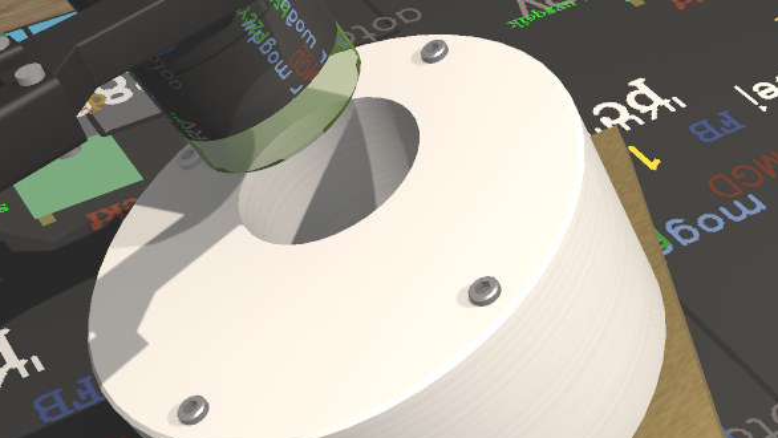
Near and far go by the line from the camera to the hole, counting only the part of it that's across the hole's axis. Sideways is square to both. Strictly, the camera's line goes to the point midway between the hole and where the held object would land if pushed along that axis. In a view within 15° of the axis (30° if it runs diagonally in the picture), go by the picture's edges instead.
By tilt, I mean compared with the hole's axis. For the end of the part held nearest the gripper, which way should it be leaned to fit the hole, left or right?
right

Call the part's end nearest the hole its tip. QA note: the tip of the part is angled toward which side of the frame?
Right

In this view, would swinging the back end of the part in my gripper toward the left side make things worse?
Yes

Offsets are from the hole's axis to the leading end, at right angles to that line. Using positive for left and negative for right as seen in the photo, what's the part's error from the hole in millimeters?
+0.8 mm

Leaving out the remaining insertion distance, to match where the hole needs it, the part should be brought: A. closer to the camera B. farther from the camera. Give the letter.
A

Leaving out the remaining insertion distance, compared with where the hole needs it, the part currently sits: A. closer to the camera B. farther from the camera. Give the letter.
B

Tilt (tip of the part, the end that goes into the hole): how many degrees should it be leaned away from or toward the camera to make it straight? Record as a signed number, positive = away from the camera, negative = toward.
5°

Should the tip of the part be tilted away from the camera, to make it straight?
Yes
